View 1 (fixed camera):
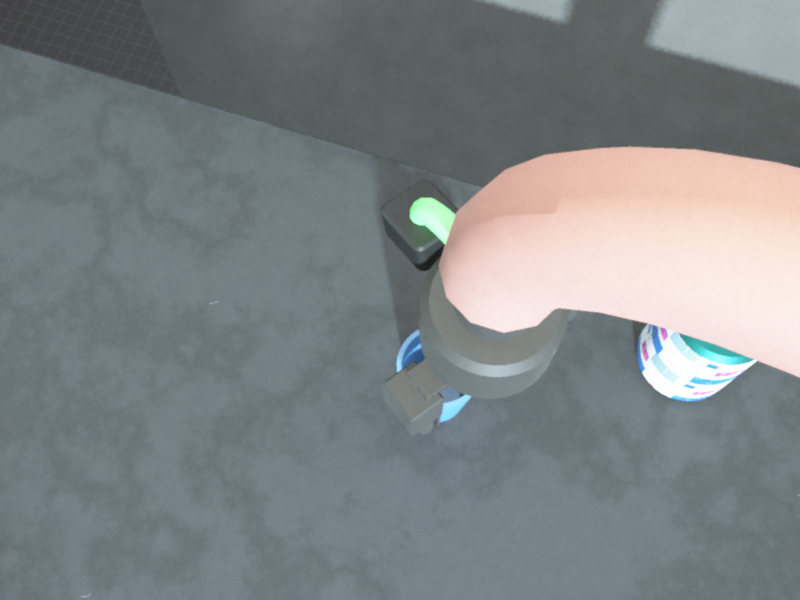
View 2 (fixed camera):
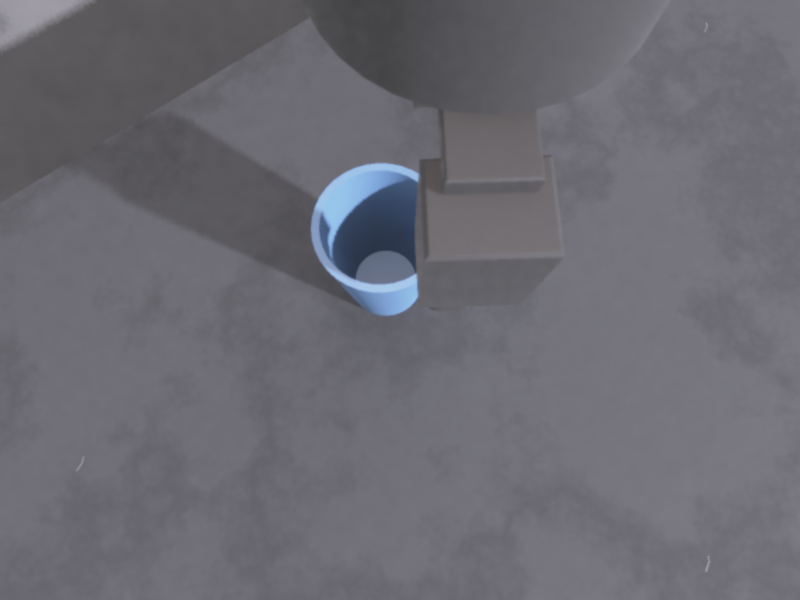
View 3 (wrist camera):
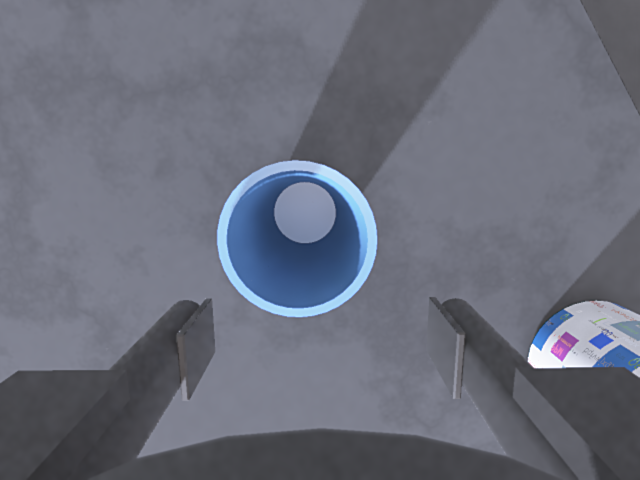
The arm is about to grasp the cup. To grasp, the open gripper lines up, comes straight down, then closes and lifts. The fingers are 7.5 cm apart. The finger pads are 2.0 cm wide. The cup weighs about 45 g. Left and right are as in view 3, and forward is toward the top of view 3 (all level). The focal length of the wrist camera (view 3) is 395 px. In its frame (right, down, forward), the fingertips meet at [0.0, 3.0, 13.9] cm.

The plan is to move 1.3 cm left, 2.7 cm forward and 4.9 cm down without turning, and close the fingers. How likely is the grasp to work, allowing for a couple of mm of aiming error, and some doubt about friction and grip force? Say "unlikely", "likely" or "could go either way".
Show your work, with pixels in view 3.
Open fingertips: [211, 225] and [374, 224]
Their height above the table: 5.3 cm
Way in: clear.
The fingers overlap it by 3.2 cm from their tips.
Width at the pads: 5.9 cm
Once gripped, the pads press on it about 5° from head-on.
Weight: about 45 g
Center of mass: [302, 223], 0.1 cm horizontally from the middle of where it's gripped
The pads can hold that.
Answer: likely
